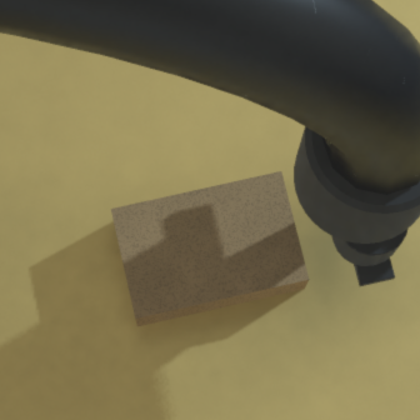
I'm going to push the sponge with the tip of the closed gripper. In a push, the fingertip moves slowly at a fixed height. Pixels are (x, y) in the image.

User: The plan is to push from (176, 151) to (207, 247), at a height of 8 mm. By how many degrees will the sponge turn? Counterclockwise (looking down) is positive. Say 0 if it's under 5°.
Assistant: 0
